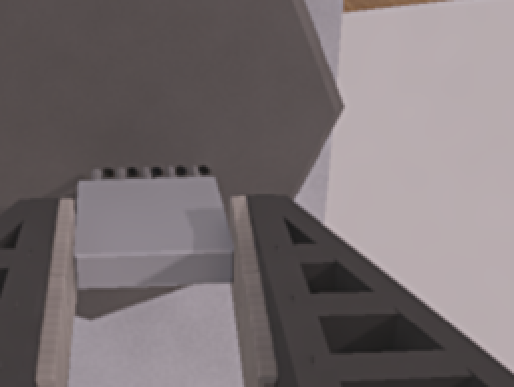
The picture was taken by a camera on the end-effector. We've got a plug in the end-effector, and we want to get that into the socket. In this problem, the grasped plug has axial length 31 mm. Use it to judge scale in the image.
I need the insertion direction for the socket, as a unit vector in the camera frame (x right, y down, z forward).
[0.00, -0.58, 0.81]

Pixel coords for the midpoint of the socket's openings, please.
[155, 172]

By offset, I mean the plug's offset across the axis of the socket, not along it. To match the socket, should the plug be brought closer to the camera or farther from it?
Farther

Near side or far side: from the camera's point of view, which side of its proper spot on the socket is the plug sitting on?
Near side

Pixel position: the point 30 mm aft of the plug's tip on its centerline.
[154, 267]

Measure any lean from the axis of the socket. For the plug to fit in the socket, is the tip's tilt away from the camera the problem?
Yes

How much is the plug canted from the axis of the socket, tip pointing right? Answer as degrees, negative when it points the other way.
-2

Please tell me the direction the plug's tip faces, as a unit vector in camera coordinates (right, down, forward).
[-0.02, -0.43, 0.90]

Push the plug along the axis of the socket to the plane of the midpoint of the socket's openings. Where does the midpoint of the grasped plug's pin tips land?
[145, 165]

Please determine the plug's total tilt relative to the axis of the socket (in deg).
10°
